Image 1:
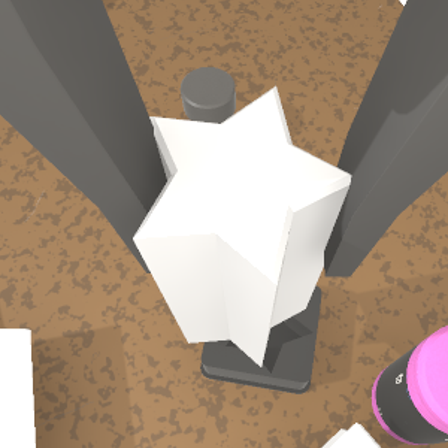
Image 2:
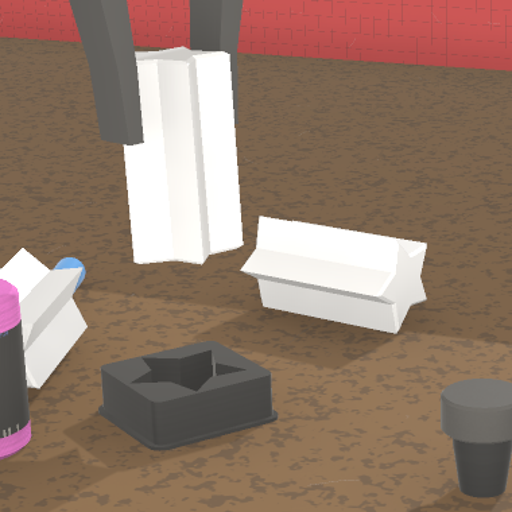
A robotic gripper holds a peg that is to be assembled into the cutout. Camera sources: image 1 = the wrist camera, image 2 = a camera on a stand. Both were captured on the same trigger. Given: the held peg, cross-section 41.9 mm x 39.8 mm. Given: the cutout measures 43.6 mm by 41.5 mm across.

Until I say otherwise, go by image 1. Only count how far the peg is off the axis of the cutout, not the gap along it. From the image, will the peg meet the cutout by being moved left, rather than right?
No
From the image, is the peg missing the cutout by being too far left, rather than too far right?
Yes
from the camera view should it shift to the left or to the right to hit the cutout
to the right
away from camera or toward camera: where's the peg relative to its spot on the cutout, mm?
toward camera, 9 mm
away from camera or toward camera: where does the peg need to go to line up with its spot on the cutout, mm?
away from camera, 9 mm
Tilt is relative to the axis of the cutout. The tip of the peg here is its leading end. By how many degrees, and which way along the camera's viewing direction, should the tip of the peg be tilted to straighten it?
2° toward the camera
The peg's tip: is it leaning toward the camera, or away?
away
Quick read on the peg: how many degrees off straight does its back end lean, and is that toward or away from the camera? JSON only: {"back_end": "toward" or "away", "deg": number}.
{"back_end": "toward", "deg": 2}
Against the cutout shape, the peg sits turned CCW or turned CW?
CCW
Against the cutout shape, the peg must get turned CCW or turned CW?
CW
